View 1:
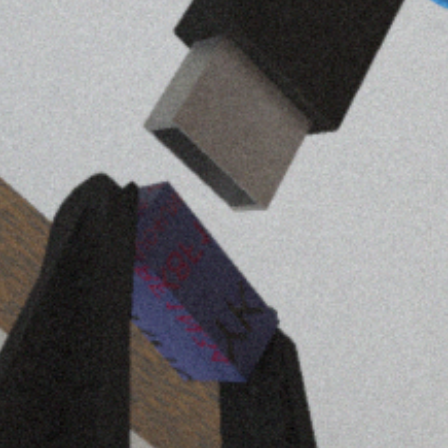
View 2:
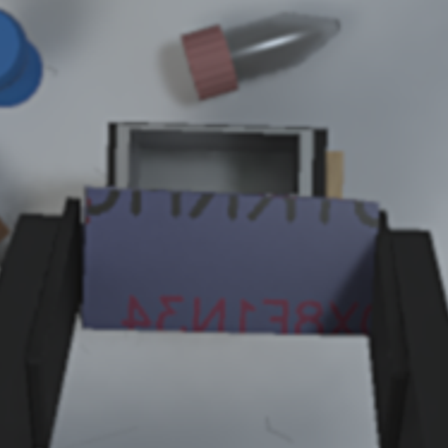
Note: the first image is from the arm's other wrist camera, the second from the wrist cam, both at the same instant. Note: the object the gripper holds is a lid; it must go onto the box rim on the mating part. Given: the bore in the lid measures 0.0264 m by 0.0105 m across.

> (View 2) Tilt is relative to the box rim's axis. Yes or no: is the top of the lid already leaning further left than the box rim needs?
no
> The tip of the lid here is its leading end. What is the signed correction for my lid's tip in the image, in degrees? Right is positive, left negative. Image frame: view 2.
9°
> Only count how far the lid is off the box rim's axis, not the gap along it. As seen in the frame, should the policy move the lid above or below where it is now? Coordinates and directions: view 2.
Above
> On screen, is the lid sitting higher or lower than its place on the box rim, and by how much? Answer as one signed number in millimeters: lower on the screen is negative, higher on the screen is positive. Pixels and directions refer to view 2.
-13.0 mm
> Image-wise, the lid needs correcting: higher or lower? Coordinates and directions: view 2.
Higher
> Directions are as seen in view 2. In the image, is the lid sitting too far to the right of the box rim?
Yes
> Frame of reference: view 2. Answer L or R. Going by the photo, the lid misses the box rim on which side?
R
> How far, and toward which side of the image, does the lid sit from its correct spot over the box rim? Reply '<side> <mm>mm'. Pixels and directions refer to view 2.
right 0.7mm
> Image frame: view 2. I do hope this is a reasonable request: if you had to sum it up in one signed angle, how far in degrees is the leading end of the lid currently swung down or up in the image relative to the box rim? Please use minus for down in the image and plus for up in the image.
+7°
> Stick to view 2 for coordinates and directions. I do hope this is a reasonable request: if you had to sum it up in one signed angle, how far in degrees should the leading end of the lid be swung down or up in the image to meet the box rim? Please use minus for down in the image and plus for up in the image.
-7°
